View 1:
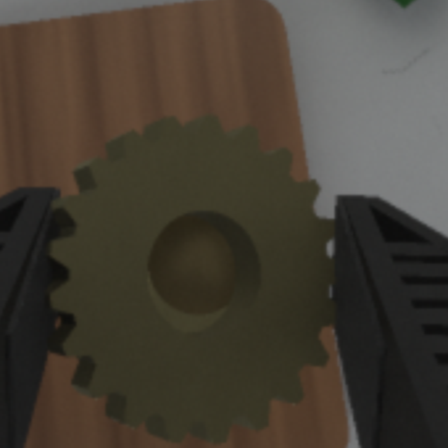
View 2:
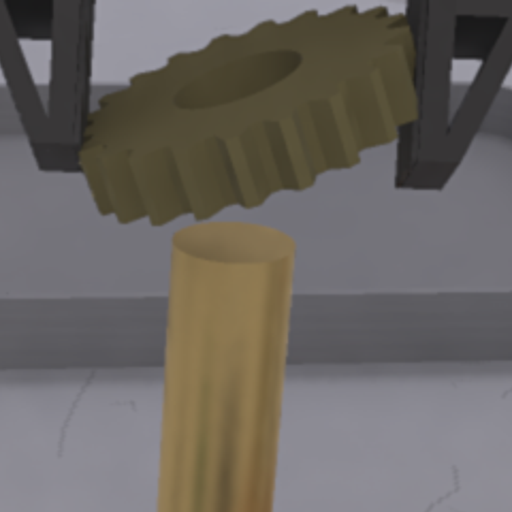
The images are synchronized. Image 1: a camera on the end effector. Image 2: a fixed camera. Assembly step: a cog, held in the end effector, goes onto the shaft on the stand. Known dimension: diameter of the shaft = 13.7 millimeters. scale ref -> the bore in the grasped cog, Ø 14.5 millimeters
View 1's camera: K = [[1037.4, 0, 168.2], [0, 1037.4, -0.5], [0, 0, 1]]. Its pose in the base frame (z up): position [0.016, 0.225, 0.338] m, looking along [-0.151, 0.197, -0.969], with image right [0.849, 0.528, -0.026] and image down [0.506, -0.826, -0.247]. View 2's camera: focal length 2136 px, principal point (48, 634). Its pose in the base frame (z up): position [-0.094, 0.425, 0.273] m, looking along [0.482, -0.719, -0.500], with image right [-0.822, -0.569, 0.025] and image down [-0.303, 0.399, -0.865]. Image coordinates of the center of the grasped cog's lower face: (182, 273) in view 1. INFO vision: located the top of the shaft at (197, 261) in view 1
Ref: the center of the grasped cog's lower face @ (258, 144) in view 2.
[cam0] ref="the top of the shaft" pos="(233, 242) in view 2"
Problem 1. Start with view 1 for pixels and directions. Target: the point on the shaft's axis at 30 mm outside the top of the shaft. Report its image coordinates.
(198, 261)
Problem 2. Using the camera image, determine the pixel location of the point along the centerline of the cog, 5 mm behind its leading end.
(197, 273)
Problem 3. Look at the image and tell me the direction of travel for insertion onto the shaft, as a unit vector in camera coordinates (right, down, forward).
[0.03, 0.25, 0.97]
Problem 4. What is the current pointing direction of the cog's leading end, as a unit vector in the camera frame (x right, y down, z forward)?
[-0.34, 0.25, 0.91]
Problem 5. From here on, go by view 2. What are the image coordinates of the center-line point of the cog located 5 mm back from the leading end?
(244, 101)
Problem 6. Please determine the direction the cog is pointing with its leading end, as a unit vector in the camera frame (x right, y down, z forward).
[0.34, 0.81, 0.47]
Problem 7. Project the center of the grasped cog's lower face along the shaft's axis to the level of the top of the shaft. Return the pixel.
(251, 238)
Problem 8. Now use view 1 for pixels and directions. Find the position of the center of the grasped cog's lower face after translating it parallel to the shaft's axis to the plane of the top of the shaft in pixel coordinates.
(183, 272)
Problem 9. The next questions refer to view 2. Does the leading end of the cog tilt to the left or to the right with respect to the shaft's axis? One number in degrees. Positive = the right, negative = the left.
21
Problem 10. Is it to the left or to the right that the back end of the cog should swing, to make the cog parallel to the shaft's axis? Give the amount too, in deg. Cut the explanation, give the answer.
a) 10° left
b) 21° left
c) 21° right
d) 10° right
c
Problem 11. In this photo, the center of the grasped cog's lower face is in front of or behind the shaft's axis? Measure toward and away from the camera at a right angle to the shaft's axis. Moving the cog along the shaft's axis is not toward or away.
Behind
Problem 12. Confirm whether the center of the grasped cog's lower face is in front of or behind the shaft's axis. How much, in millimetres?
1.5 mm behind
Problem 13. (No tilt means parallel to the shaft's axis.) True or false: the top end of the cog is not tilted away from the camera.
True
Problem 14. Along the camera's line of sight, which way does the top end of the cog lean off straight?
Toward the camera
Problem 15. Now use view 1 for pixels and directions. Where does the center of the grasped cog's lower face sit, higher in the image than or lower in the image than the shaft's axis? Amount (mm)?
1.4 mm lower
